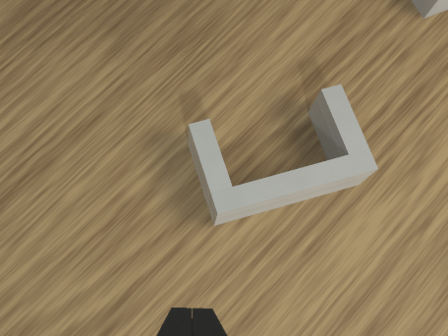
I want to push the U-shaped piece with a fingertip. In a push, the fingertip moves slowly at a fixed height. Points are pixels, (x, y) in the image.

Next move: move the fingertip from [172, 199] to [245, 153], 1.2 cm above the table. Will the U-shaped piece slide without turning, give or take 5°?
No
